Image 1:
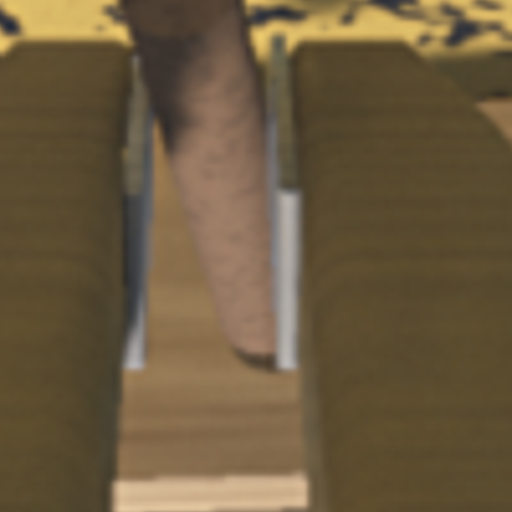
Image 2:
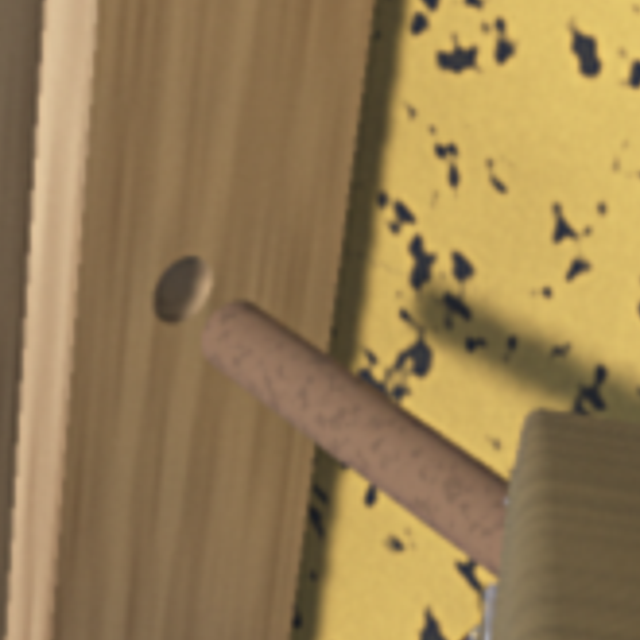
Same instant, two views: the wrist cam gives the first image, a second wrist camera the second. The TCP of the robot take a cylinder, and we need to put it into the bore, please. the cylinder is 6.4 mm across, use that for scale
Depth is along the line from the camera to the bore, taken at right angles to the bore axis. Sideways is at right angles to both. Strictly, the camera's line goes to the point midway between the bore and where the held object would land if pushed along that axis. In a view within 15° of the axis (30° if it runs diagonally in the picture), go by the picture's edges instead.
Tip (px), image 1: [261, 312]
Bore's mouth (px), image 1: [271, 332]
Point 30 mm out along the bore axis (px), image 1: [278, 157]
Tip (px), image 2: [234, 334]
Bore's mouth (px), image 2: [182, 290]
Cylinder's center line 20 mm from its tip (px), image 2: [363, 428]
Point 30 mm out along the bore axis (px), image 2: [414, 435]
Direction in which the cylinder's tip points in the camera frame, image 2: [-0.63, -0.36, 0.69]
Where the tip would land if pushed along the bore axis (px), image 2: [158, 286]
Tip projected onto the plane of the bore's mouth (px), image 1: [260, 366]

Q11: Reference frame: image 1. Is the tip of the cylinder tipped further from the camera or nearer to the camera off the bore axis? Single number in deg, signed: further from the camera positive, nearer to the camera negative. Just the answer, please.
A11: 10

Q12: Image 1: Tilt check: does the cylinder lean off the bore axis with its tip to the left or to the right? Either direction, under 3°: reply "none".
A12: Right

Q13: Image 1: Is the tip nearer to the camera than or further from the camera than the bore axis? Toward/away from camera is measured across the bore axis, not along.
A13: Nearer

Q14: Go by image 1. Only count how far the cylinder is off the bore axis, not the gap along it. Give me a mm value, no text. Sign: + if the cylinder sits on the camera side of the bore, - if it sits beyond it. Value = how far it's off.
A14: 2.9

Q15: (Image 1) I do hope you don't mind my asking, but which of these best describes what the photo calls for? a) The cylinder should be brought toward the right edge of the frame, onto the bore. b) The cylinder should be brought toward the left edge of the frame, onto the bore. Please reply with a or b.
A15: a

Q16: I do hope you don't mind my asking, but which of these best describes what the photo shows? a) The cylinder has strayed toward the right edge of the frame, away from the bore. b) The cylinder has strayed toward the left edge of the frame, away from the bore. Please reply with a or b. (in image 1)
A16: b

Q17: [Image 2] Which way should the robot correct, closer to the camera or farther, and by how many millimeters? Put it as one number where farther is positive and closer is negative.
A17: +2.8 mm

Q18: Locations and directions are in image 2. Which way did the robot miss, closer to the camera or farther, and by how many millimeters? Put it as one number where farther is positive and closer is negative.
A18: -2.8 mm
